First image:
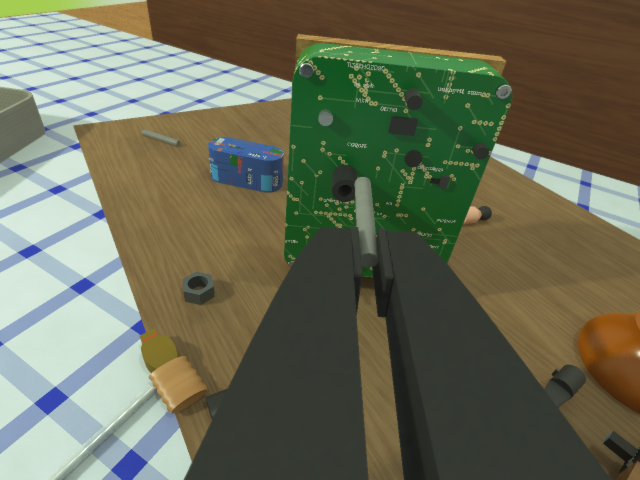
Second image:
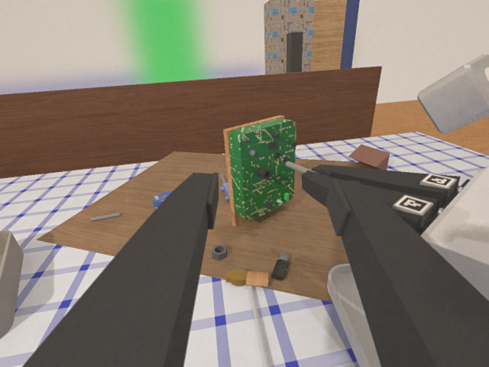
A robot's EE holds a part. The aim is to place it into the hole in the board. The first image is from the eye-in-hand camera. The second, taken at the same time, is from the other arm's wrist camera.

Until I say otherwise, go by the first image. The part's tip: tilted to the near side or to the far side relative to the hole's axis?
Near side
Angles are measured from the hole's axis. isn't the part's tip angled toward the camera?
yes
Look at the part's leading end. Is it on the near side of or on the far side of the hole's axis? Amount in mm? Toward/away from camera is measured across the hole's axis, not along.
Near side, 20 mm
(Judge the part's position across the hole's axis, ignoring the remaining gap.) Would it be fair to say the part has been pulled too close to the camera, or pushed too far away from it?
pulled
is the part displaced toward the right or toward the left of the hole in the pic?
toward the right
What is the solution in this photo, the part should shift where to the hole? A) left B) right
A
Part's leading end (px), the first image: [362, 183]
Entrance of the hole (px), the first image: [345, 191]
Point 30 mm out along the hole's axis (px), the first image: [346, 233]
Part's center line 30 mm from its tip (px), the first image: [366, 239]
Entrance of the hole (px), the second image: [267, 174]
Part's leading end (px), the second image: [287, 163]
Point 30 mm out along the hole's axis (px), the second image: [286, 183]
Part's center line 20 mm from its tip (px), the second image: [302, 169]
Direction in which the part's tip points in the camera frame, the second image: [-0.62, -0.35, 0.70]
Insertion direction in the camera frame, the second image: [-0.62, -0.32, 0.71]
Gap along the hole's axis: 28 mm
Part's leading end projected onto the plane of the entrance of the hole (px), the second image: [269, 157]
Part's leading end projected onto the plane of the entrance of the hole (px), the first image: [359, 148]
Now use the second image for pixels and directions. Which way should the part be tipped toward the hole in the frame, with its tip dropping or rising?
dropping
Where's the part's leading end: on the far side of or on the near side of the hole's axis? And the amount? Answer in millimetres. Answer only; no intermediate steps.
Near side, 8 mm
